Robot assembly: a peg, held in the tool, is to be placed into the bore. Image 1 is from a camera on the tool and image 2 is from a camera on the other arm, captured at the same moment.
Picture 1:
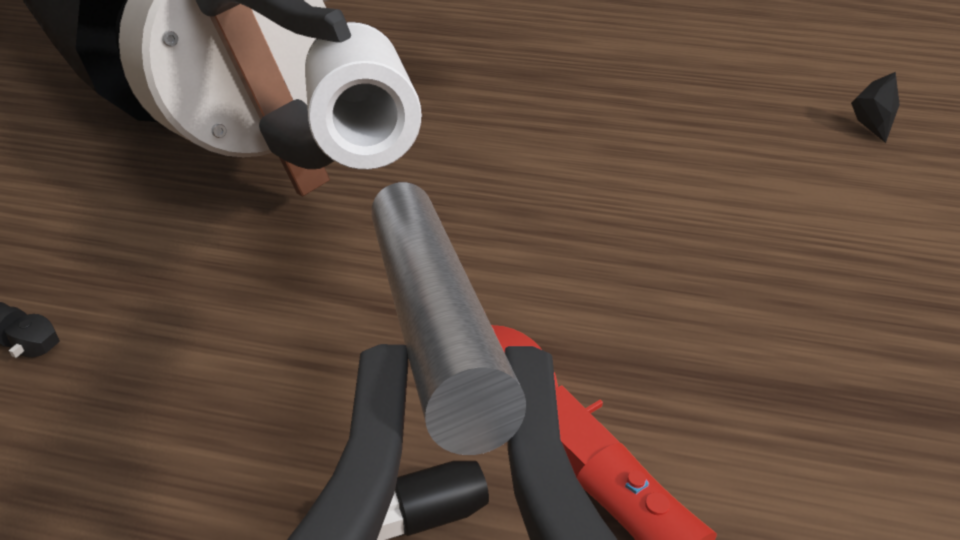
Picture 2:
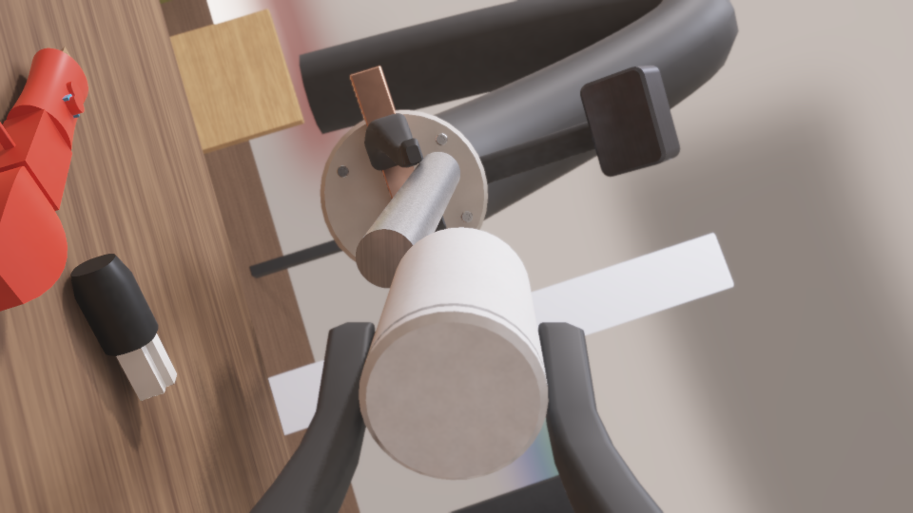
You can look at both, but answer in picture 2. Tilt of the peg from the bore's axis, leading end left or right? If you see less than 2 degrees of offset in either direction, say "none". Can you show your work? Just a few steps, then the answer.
Leading end at (386, 259)
50 mm back along its center line: (421, 201)
If it were straight, that would be at (407, 205)
The difference has a component of 13.4 px right
At about 3.45 px/mm, that's 13.4 / 3.45 = 3.9 mm
Its rear end leans asin(3.9 / 50) = 4° that way, so its leading end points left
Answer: Left
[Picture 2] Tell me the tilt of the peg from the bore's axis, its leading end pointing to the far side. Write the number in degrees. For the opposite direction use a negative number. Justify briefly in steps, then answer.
Leading end at (386, 259)
50 mm back along its center line: (421, 201)
If it were straight, that would be at (407, 205)
The difference has a component of 8.1 px to the near side
At about 3.34 px/mm, that's 8.1 / 3.34 = 2.4 mm
Its rear end leans asin(2.4 / 50) = 3° that way, so its leading end points to the far side
Answer: +3
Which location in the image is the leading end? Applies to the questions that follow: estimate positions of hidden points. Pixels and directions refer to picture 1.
(401, 211)
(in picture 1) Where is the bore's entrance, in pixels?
(365, 117)
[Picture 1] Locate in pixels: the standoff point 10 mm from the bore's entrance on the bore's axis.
(369, 130)
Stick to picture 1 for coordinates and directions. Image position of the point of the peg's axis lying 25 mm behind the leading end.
(416, 251)
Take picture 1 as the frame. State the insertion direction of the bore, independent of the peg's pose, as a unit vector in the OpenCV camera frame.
[-0.21, -0.48, 0.85]
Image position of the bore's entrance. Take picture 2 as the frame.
(461, 293)
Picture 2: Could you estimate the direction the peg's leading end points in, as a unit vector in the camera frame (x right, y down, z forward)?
[-0.12, 0.33, -0.94]
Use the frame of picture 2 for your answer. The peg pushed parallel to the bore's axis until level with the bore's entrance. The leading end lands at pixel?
(374, 290)
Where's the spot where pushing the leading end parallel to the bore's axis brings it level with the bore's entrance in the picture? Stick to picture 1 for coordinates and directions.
(392, 178)
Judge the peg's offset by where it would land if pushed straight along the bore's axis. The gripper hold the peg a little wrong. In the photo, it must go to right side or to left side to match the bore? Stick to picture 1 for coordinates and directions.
Left side
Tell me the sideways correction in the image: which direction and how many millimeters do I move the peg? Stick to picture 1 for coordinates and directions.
Left, 2.1 mm
